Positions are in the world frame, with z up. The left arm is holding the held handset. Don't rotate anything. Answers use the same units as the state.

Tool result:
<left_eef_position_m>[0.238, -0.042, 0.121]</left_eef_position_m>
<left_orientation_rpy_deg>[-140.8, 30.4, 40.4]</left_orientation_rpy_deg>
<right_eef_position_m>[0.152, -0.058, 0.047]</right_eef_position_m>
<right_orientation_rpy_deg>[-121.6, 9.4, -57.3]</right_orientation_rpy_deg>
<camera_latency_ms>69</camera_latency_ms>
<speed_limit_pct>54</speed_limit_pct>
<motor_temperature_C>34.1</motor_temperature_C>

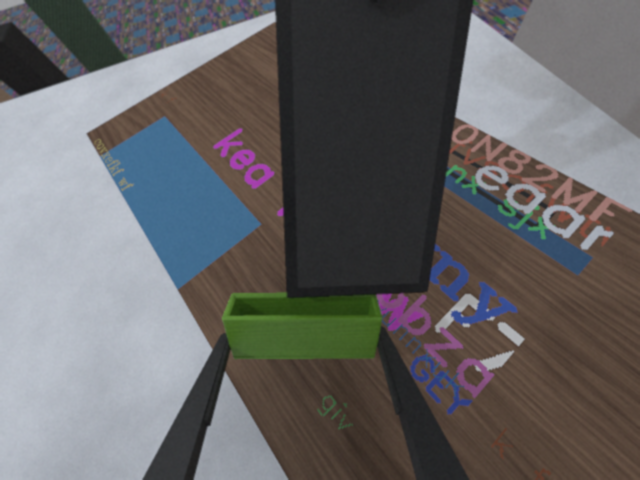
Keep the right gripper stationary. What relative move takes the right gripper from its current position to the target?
[0.000, 0.000, 0.000]
